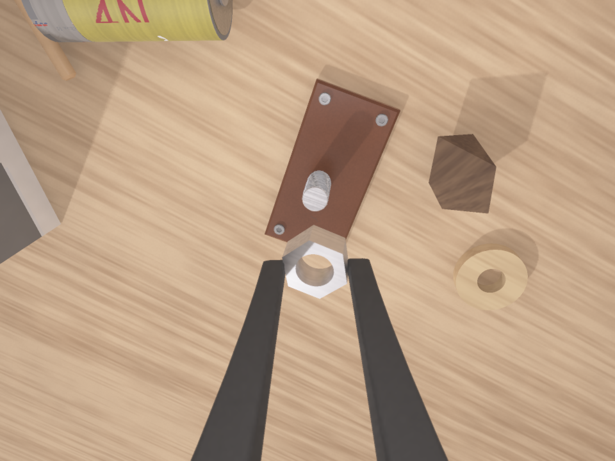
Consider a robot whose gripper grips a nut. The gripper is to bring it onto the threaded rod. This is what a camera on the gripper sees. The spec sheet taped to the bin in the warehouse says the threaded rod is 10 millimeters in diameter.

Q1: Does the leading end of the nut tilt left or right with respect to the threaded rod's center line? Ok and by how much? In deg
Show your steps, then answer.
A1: Leading end at [318, 253]
10 mm back along its center line: [313, 273]
If it were straight, that would be at [315, 270]
The difference has a component of 1.3 px left
At about 3.86 px/mm, that's 1.3 / 3.86 = 0.3 mm
Its tail end leans asin(0.3 / 10) = 2° that way, so its leading end points right
Final answer: 2° right

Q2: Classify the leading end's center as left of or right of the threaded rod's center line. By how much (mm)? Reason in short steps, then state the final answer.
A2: Leading end at [318, 253], threaded rod at [314, 199]
Gap along the axis ≈ 45.8 mm
Pushed straight on, it lands at [328, 198]
Its miss has a component of 12.8 px right
Scale that way ≈ 2.71 px/mm
Offset = 12.8 / 2.71 = 4.7 mm
Final answer: 4.7 mm right

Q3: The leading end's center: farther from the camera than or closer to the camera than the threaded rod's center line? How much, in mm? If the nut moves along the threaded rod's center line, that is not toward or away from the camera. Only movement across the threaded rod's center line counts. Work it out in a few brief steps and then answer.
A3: Leading end at [318, 253], threaded rod at [314, 199]
Gap along the axis ≈ 45.8 mm
Pushed straight on, it lands at [328, 198]
Its miss has a component of 3.6 px closer to the camera
Scale that way ≈ 2.56 px/mm
Offset = 3.6 / 2.56 = 1.4 mm
Final answer: 1.4 mm closer

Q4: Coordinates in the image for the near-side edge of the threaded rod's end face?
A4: [317, 187]

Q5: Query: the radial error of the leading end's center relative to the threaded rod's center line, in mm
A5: 4.9
